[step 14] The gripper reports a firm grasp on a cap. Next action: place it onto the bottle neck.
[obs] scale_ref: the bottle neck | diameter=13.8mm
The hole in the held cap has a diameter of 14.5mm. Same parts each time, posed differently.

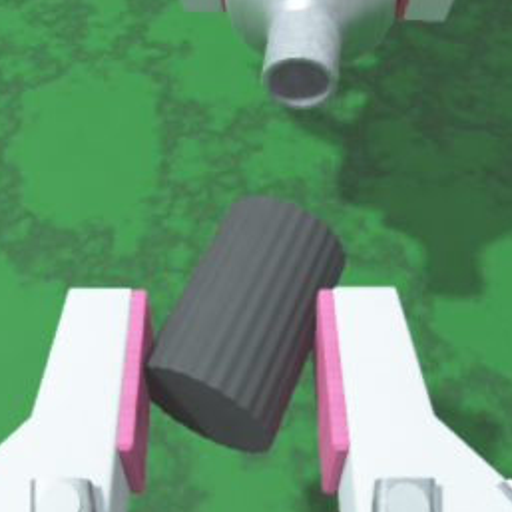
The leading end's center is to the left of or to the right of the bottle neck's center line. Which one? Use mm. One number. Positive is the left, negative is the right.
-1
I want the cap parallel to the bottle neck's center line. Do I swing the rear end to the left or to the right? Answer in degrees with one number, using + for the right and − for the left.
16
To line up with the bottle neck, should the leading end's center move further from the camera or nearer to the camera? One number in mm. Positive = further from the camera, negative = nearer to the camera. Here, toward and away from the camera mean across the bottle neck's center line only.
-4
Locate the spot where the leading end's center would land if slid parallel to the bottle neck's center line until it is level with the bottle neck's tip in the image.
[301, 101]

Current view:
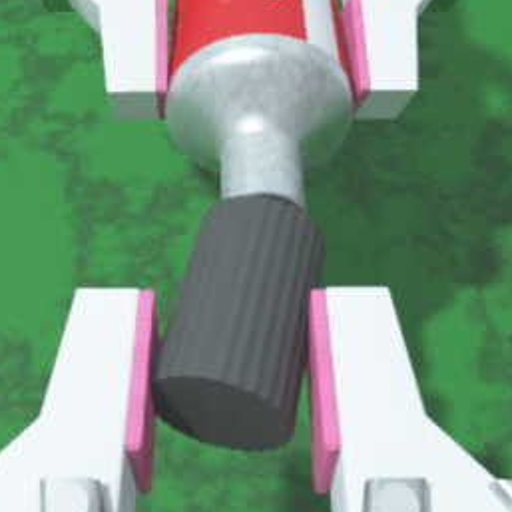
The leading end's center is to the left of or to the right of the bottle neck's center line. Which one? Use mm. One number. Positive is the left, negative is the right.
0
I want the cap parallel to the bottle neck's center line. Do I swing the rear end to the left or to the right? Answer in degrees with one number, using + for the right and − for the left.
14
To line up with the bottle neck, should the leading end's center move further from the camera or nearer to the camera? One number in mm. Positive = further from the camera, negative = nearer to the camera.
0
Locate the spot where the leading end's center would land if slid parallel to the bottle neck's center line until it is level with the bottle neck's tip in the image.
[262, 219]

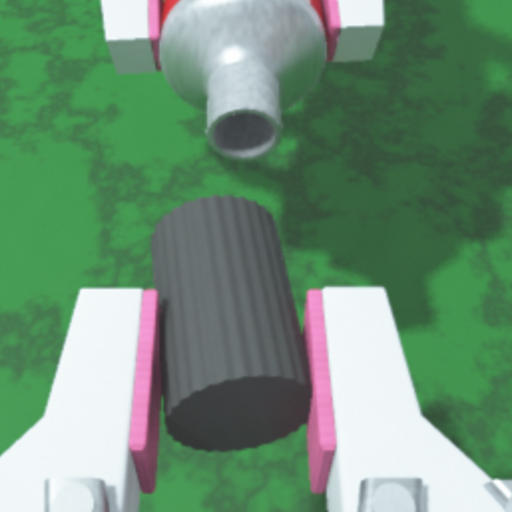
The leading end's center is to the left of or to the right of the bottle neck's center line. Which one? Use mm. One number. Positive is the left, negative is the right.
5
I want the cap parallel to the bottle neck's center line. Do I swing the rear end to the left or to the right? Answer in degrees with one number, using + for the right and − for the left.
-8
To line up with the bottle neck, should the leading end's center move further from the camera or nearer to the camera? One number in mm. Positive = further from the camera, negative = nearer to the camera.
0
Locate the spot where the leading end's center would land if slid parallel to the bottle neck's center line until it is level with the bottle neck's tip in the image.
[216, 135]

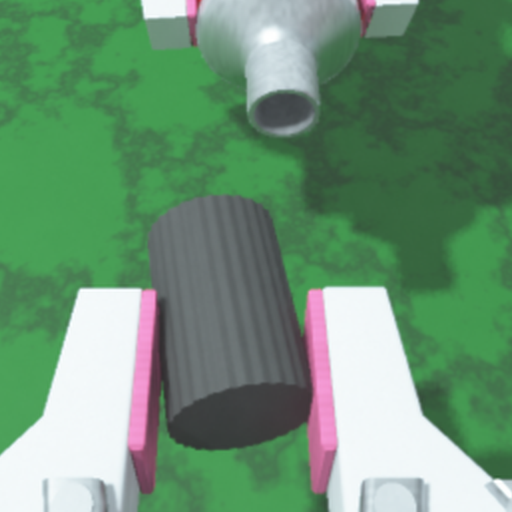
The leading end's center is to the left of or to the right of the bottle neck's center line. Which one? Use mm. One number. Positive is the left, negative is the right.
13
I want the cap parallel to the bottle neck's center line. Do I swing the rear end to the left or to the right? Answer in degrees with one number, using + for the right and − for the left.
-10
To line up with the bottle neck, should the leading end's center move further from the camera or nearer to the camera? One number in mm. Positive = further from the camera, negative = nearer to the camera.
3
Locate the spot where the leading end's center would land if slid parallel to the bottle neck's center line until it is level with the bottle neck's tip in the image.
[213, 106]

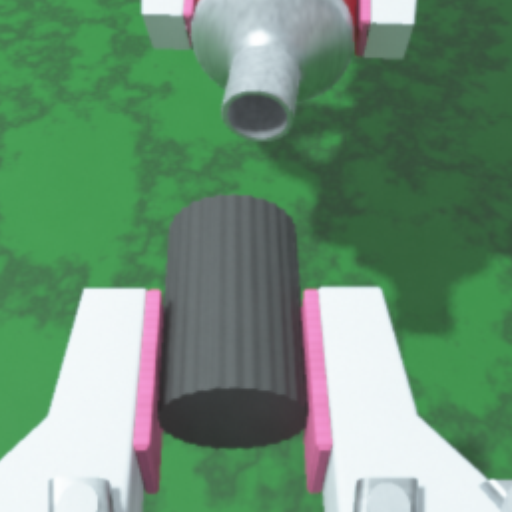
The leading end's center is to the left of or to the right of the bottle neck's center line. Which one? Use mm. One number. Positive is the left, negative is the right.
0
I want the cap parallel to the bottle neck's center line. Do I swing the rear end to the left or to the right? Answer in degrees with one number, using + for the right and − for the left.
-9
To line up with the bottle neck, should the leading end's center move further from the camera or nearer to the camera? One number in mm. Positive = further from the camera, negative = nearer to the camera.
2
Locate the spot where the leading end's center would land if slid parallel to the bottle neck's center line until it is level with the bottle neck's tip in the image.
[255, 110]

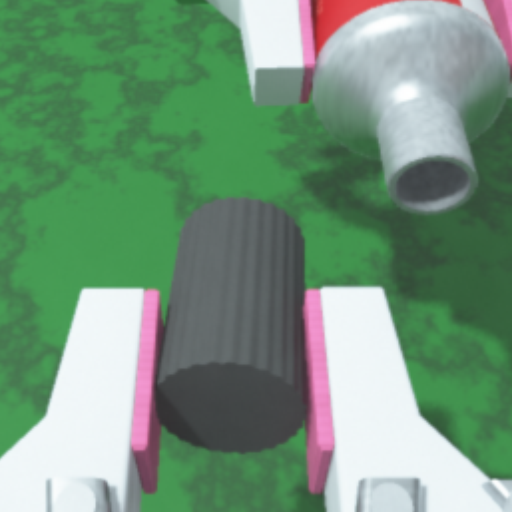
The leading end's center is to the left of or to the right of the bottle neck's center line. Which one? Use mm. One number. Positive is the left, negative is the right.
30
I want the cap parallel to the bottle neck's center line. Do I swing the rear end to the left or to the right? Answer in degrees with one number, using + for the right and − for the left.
1
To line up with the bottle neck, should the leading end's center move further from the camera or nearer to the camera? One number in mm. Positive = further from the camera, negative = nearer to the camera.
-6
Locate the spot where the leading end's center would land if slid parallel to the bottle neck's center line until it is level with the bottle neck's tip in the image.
[242, 226]

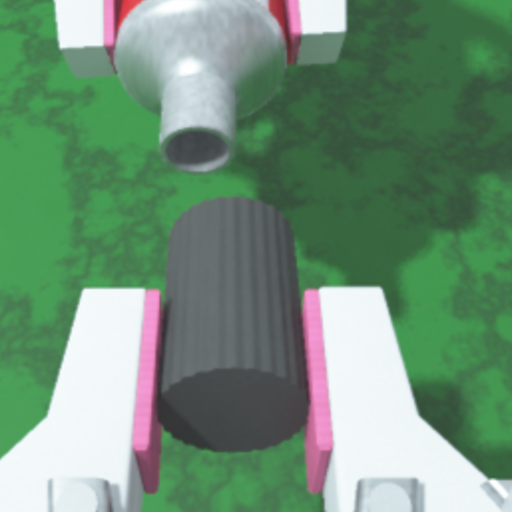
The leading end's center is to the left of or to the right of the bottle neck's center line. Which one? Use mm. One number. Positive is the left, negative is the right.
-6
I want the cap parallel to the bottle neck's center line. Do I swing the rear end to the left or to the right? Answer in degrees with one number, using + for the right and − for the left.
0
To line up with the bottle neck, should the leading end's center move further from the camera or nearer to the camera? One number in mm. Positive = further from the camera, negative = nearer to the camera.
0
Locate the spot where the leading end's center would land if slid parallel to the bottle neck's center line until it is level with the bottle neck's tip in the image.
[231, 151]

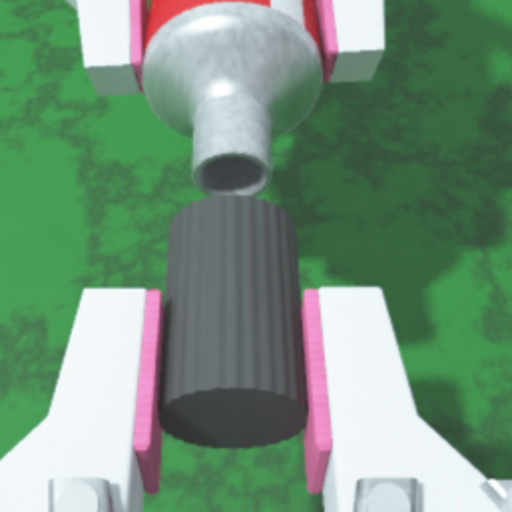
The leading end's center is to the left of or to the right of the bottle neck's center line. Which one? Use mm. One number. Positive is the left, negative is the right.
0
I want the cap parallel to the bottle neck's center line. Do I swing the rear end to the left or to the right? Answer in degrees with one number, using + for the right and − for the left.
0
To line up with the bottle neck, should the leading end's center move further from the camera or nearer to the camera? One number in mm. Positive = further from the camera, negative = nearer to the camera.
0
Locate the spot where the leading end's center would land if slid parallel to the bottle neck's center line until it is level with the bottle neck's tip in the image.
[232, 178]
